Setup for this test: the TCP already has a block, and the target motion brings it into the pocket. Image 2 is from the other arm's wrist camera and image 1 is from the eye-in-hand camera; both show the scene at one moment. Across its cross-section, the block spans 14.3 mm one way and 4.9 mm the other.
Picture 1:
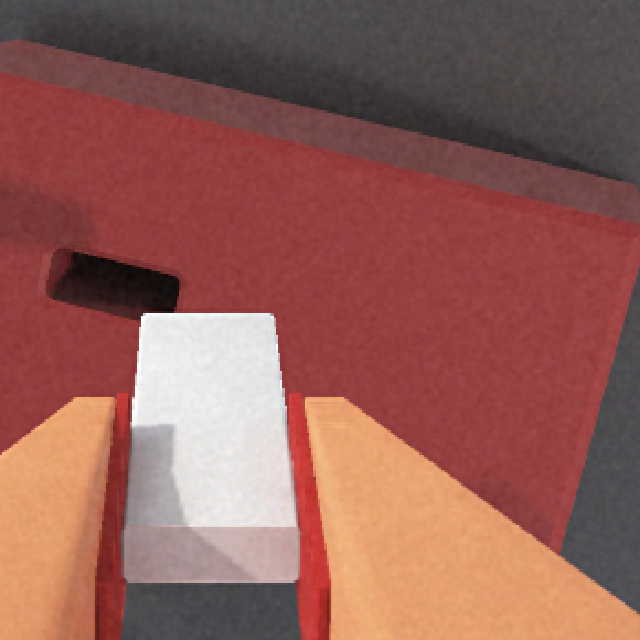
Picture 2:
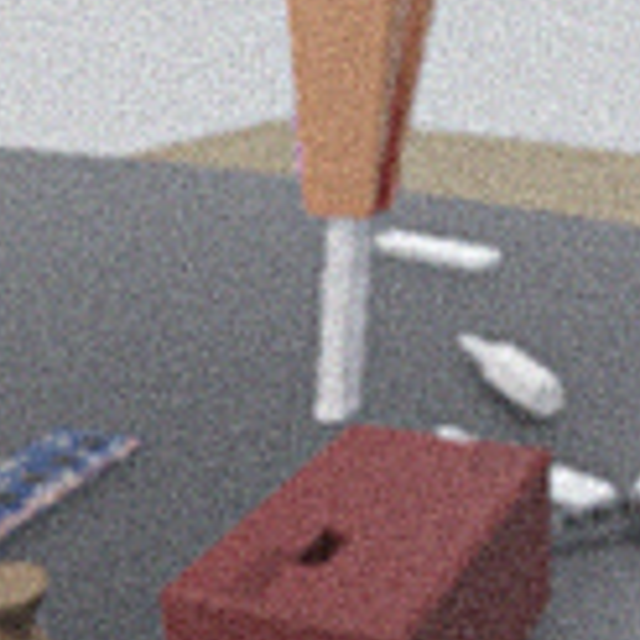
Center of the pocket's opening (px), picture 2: (322, 544)
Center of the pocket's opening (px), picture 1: (111, 288)
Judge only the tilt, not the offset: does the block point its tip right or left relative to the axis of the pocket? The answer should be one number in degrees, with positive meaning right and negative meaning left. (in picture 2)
-7.0
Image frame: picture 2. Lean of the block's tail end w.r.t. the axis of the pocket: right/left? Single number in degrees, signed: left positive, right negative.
-7.0
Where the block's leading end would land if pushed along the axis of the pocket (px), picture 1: (235, 299)
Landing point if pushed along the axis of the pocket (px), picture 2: (344, 511)
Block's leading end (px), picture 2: (338, 412)
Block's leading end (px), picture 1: (207, 335)
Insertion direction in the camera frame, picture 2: [0.05, 0.90, 0.43]
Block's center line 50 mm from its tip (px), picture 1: (210, 500)
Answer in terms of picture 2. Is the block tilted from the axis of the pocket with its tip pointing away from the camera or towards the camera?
Towards
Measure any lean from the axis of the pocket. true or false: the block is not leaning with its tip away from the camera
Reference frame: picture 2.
true
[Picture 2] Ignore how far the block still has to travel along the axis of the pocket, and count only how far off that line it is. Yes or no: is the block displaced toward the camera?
No
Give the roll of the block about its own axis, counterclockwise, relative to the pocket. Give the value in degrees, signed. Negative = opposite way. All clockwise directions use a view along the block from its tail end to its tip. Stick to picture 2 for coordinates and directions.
12.0
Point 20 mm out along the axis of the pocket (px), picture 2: (315, 448)
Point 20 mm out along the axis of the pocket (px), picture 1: (75, 320)
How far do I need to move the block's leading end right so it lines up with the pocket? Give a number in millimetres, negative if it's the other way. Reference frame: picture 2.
-4.7
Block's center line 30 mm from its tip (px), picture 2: (348, 258)
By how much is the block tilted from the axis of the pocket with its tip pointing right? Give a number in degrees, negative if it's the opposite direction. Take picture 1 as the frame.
-8.8
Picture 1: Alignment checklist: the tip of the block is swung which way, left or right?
left
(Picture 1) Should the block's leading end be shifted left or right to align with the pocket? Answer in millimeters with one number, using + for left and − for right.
14.8
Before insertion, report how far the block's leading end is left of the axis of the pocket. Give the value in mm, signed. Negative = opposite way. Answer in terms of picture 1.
-14.8
